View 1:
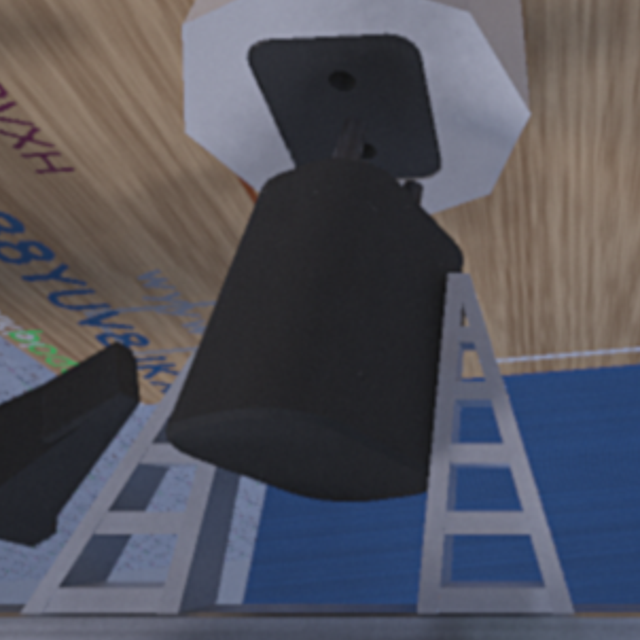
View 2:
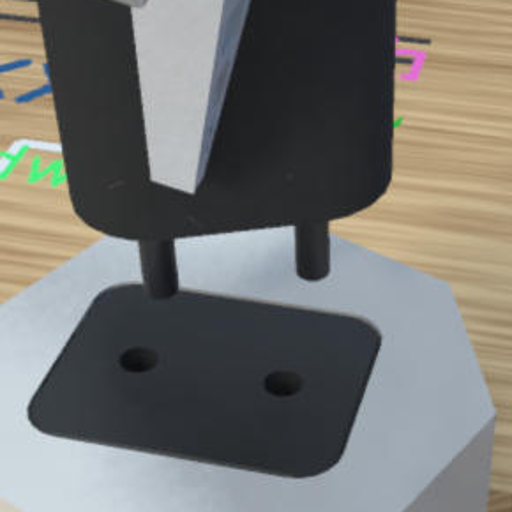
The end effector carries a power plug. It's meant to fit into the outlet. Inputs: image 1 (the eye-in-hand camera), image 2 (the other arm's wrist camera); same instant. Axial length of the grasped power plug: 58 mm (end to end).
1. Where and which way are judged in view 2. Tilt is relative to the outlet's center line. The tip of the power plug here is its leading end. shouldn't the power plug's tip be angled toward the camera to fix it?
yes

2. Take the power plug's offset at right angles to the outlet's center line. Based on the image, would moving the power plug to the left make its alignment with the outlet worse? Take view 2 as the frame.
No

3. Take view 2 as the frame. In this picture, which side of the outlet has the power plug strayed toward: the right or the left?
It has strayed toward the right.

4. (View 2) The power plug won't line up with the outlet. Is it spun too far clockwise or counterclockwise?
It's spun 24° too far counterclockwise.

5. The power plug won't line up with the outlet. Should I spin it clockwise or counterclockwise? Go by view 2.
Spin it 24° clockwise.

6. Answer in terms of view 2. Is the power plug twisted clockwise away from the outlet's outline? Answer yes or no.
No

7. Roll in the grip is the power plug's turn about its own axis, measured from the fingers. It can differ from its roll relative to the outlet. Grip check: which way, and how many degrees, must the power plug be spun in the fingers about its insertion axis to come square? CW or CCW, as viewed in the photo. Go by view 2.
CW 24°

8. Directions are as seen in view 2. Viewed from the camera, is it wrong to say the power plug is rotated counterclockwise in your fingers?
No

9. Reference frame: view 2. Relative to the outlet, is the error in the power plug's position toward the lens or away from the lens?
Away from the lens

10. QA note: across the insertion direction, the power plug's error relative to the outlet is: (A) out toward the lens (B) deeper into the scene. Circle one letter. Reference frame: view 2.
B
